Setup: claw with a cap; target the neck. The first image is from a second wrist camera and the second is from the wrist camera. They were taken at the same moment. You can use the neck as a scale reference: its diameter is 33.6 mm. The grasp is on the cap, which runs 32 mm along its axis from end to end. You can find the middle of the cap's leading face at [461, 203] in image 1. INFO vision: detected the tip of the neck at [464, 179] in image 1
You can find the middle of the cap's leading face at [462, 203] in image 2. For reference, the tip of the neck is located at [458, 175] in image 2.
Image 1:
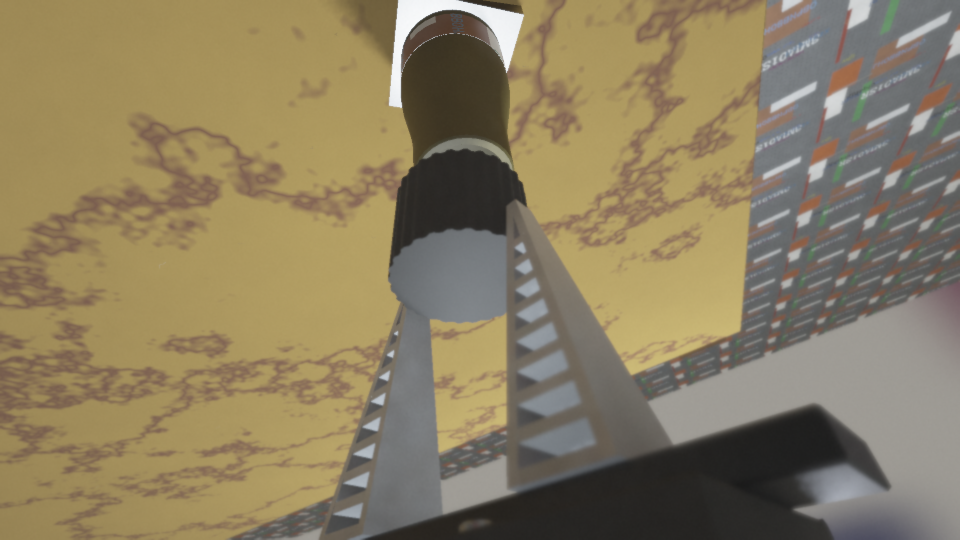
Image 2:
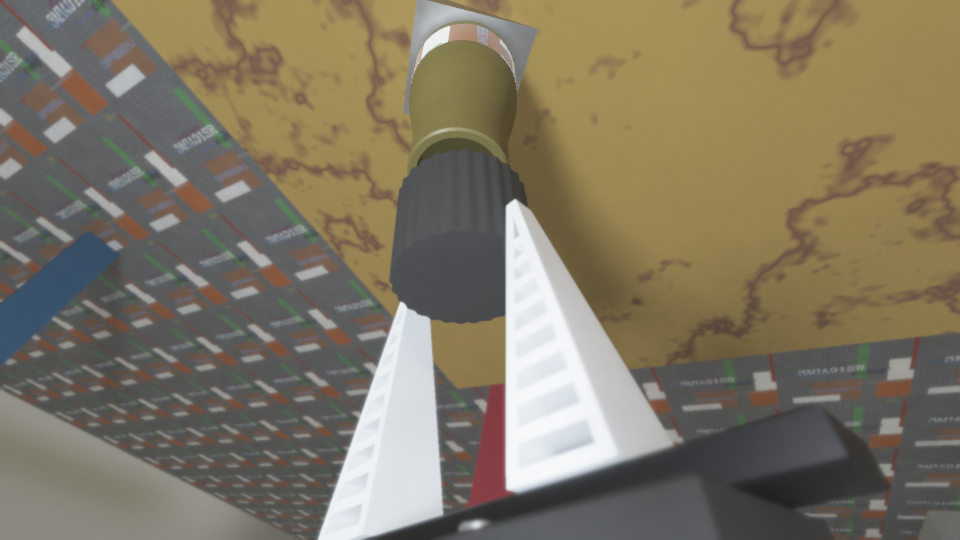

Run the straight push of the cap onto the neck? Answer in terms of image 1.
Not yet. Tilt the cap's rear end 3° right and 3° away from the camera, pivoting on its leading end. Move the cap 1.8 mm right and 1.7 mm away from the camera. Then push it straight on.

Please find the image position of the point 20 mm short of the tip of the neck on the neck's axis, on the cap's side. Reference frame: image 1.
[469, 222]

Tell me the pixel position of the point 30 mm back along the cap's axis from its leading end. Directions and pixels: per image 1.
[463, 277]

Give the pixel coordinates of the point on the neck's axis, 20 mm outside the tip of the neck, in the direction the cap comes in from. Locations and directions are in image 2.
[455, 214]

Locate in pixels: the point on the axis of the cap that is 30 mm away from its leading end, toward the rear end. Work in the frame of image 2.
[464, 278]

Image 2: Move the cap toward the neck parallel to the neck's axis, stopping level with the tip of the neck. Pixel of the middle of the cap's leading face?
[463, 179]

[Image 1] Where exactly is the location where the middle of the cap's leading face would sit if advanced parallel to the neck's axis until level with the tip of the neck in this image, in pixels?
[458, 175]
